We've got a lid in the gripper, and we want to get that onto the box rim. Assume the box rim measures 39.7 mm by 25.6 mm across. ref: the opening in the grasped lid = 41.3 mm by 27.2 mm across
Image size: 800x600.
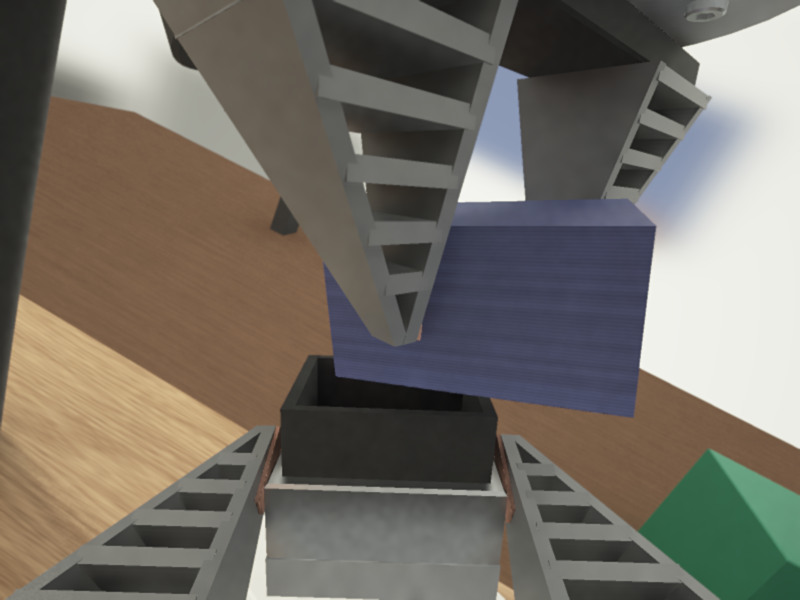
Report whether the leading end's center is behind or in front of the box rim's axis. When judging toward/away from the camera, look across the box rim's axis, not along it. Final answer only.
in front

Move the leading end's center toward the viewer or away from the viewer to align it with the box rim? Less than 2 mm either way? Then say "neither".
away

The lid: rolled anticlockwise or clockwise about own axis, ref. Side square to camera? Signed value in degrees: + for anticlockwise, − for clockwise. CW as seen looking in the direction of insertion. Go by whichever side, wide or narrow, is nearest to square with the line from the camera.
-10.4

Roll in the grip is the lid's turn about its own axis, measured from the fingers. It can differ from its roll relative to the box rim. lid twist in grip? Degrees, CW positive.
-26.7°

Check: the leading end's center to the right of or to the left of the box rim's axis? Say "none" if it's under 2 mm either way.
right

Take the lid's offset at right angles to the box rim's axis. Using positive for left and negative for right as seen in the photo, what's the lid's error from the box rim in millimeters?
-17.6 mm

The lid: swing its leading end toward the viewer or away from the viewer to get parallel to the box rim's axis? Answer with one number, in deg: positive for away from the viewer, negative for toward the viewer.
-3.5

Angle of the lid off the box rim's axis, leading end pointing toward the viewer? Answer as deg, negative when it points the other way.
-3.5

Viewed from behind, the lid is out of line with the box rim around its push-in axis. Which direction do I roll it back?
Counterclockwise

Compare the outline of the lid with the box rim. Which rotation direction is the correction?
Counterclockwise

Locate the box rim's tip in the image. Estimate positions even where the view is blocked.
(390, 381)

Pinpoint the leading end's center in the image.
(485, 353)

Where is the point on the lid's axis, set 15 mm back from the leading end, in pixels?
(485, 271)

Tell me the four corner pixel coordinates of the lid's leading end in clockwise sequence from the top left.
(335, 377), (399, 315), (614, 332), (633, 419)

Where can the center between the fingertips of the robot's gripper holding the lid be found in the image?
(485, 316)

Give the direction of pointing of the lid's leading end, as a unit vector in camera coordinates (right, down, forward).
[0.06, 0.95, 0.30]

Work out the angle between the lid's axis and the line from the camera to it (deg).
64.7°

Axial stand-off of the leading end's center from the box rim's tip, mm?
12.1 mm

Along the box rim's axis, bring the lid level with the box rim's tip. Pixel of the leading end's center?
(479, 414)

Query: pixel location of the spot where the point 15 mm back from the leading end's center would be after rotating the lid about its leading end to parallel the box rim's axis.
(493, 270)

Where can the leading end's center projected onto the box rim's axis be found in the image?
(393, 327)
